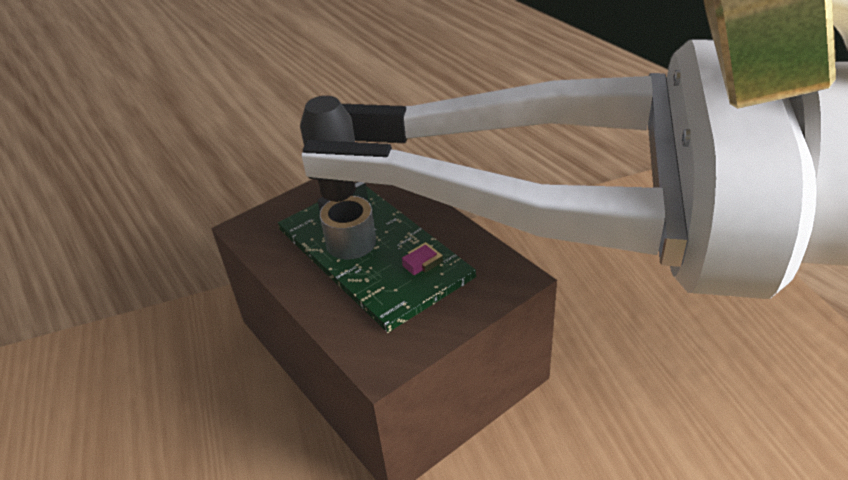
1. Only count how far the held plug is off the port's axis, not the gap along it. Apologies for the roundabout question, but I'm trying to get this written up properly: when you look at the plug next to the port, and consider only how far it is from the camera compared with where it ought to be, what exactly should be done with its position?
Move it closer to the camera
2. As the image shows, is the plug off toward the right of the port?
No
